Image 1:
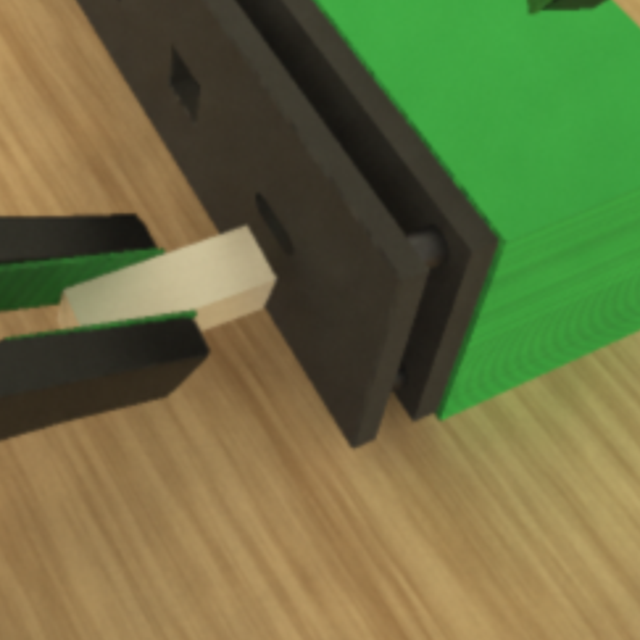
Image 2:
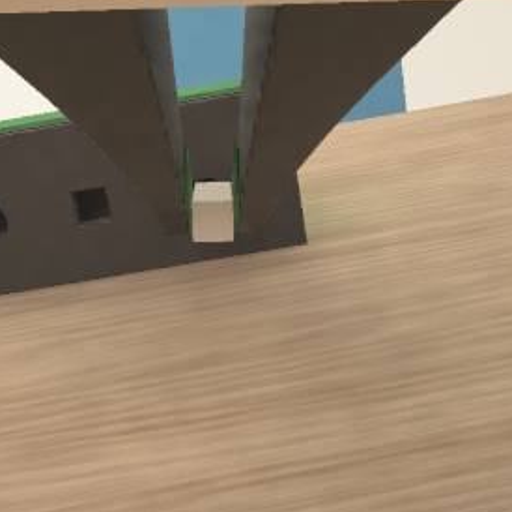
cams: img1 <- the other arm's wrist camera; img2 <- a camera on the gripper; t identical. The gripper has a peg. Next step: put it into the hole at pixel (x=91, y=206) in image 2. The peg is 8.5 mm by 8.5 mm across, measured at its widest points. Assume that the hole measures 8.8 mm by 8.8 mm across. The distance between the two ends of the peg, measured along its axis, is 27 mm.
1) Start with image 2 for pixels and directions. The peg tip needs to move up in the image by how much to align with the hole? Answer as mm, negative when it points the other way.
-3
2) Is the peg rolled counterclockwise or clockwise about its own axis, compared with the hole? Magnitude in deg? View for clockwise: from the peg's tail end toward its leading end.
8° clockwise
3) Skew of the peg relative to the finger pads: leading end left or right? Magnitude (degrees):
1° right
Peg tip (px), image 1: [255, 267]
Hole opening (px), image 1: [184, 86]
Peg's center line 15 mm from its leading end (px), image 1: [156, 302]
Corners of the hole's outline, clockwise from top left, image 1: [172, 46], [199, 87], [195, 125], [169, 85]
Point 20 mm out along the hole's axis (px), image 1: [61, 127]
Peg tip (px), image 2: [213, 199]
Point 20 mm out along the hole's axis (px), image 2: [76, 226]
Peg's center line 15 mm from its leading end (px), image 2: [213, 210]
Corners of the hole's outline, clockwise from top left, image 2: [70, 192], [104, 187], [111, 220], [77, 225]
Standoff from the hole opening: 5 mm
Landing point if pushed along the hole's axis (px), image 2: [213, 195]
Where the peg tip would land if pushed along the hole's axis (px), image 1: [285, 255]
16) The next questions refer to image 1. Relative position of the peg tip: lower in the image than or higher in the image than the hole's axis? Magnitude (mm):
27 mm lower
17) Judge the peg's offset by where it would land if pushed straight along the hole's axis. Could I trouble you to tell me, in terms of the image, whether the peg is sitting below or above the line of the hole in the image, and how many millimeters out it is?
Below, 27 mm
